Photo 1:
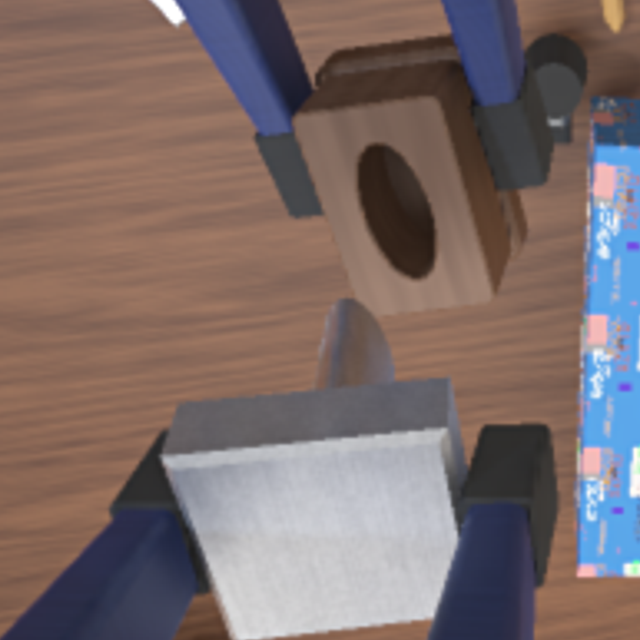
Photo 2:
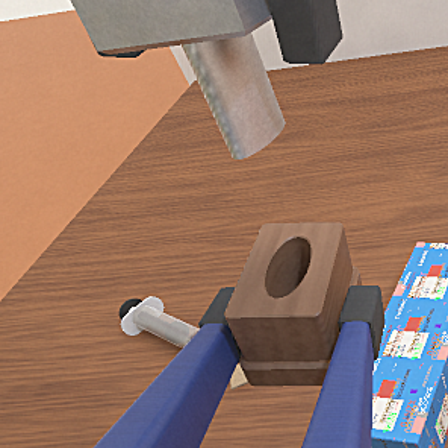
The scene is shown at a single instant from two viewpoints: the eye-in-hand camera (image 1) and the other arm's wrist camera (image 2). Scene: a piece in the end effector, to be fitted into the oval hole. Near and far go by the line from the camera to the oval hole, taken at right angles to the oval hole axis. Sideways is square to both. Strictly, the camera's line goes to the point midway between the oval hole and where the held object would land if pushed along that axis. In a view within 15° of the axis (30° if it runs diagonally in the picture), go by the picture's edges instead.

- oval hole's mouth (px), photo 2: (288, 264)
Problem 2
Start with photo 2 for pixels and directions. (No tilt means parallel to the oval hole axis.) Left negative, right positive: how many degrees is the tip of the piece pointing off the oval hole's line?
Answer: 5°
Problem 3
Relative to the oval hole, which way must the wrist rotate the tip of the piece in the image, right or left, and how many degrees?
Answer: Left, 5 degrees
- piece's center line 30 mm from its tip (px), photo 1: (336, 528)
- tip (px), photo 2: (259, 138)
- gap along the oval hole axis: 29 mm
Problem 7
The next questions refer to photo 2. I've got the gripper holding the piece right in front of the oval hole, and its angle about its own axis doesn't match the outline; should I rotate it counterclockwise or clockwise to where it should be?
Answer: Rotate it 8° counterclockwise.
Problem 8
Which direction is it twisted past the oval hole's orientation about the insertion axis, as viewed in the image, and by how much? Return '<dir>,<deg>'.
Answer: clockwise,8
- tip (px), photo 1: (360, 362)
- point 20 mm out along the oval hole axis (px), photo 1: (360, 280)
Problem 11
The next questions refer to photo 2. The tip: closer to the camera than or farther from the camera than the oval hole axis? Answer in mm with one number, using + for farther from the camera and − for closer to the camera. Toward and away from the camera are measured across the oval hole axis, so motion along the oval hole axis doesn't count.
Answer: +6
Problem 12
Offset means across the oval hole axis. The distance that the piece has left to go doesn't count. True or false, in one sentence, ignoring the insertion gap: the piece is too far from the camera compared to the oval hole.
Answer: True, it is too far from the camera.
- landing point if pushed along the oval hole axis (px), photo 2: (293, 246)
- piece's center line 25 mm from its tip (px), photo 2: (206, 9)
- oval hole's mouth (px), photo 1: (397, 214)
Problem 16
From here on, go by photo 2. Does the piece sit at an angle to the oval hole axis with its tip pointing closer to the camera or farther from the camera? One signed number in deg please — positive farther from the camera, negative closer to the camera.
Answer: -9
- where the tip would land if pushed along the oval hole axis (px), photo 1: (413, 254)
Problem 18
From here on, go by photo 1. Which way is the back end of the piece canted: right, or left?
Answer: It's canted right.
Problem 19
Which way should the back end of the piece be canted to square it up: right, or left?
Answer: It should be canted left.
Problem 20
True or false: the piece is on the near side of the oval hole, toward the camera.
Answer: False
